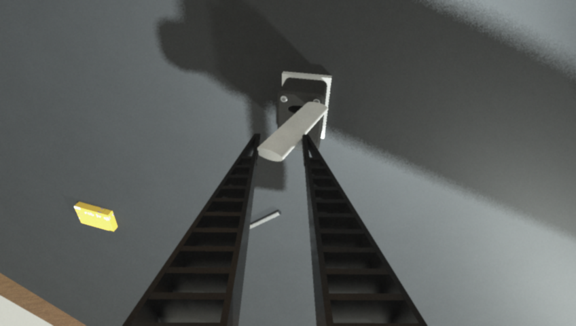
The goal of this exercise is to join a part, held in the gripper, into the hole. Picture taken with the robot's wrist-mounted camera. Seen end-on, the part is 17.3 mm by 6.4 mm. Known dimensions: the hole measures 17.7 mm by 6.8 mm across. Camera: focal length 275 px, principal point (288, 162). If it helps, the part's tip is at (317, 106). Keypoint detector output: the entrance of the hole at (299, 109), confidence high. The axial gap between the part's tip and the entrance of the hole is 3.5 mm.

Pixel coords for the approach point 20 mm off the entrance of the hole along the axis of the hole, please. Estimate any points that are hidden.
(294, 122)

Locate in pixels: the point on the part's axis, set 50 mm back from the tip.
(285, 137)

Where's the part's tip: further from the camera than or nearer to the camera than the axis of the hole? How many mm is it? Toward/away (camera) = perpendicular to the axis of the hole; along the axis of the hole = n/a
Nearer, 8.5 mm

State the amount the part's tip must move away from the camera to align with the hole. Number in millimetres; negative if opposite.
8.5

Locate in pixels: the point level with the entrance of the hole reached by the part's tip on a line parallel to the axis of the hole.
(317, 104)

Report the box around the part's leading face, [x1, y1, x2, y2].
[306, 101, 328, 111]

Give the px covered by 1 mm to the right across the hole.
1.3

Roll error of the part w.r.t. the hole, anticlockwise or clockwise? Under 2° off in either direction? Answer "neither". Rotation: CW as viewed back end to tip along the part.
neither

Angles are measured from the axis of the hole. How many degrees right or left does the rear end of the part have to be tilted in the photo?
16° right.

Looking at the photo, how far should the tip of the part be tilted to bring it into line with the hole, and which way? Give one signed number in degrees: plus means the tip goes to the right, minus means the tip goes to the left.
-16°

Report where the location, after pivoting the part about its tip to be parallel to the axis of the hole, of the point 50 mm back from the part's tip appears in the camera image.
(308, 143)
